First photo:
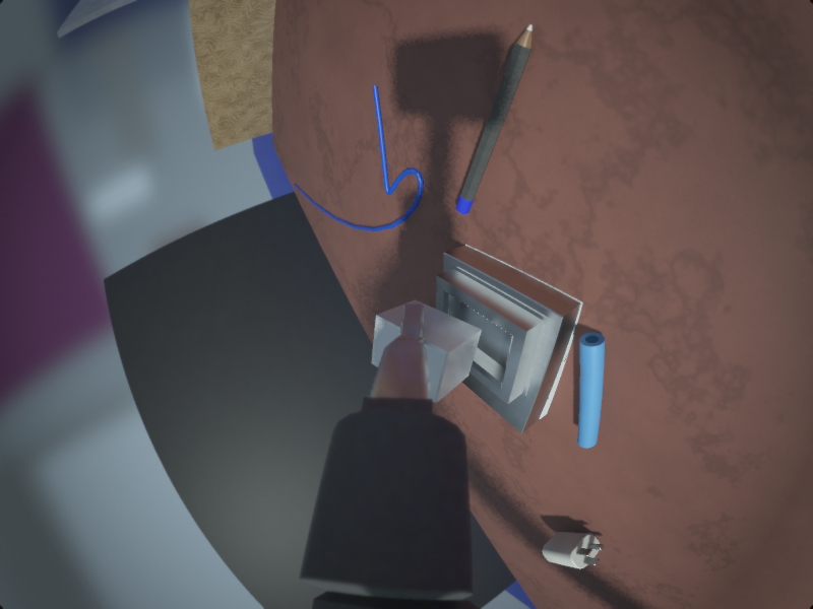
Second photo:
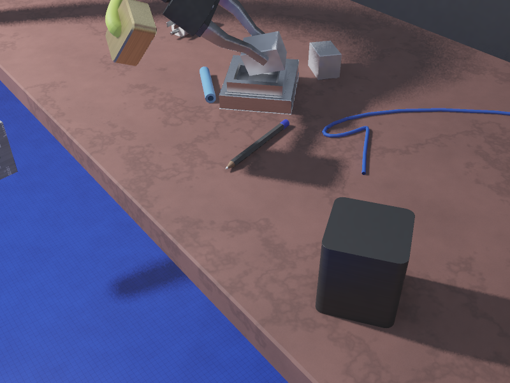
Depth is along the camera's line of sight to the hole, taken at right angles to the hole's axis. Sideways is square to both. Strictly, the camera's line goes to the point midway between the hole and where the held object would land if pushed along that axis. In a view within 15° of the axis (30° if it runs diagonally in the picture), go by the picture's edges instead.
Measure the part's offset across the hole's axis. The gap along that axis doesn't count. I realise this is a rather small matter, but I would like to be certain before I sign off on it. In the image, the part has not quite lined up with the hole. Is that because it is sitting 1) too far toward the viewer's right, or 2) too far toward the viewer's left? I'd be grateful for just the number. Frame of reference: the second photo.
1
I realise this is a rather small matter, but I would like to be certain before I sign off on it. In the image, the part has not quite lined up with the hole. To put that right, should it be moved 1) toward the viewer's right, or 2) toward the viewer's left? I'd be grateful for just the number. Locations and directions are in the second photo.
2
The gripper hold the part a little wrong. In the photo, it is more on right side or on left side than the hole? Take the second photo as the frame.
Right side
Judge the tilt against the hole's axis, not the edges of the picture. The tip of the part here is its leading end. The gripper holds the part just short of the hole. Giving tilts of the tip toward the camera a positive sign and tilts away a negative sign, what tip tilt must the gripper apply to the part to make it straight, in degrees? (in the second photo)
+12°
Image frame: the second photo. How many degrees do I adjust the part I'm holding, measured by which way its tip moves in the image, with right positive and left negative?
-18°
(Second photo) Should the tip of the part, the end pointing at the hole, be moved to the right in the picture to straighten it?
No
